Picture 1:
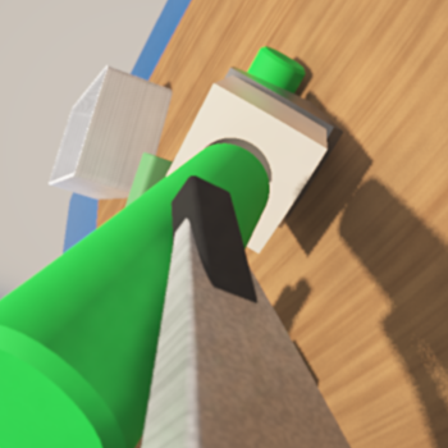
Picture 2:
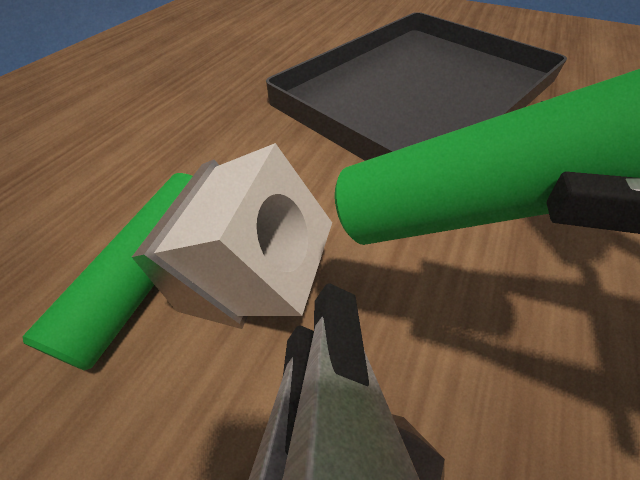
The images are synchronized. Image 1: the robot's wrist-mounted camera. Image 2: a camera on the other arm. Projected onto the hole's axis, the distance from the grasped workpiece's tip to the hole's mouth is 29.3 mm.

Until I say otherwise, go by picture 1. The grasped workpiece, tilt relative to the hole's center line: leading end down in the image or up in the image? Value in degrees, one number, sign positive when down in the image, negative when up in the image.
1
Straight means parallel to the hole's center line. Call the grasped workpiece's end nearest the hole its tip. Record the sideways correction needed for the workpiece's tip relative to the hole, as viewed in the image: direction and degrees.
Left, 2°
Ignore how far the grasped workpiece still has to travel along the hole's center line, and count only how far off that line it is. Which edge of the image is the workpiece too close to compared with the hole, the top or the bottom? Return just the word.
top
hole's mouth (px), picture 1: (232, 176)
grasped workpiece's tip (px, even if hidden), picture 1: (227, 185)
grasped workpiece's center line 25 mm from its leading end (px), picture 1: (206, 211)
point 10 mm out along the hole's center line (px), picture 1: (227, 184)
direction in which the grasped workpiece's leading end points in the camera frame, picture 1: [0.39, -0.23, 0.89]
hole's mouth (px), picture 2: (284, 232)
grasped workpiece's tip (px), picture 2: (353, 206)
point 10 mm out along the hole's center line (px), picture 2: (304, 229)
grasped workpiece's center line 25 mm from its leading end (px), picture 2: (419, 190)
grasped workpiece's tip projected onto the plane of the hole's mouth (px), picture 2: (291, 220)
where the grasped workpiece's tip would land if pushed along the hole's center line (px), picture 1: (242, 161)
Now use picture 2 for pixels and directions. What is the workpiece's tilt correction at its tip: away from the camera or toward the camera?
The tip needs 2° toward the camera.
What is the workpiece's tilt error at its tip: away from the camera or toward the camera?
The tip is off by 2° away from the camera.
